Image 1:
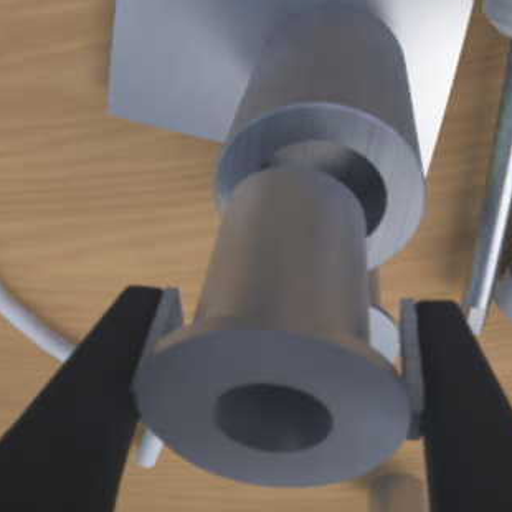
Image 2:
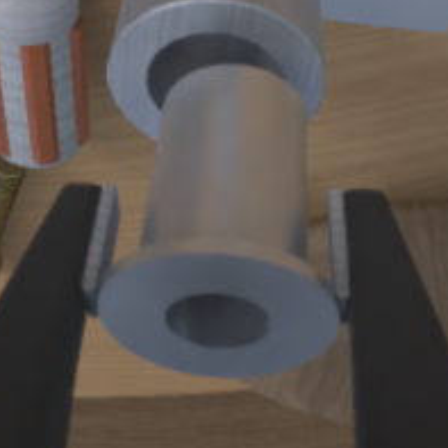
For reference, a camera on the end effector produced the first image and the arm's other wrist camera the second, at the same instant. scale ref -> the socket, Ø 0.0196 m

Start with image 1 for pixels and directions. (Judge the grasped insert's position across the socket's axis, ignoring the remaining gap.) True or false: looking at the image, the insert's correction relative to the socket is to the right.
True
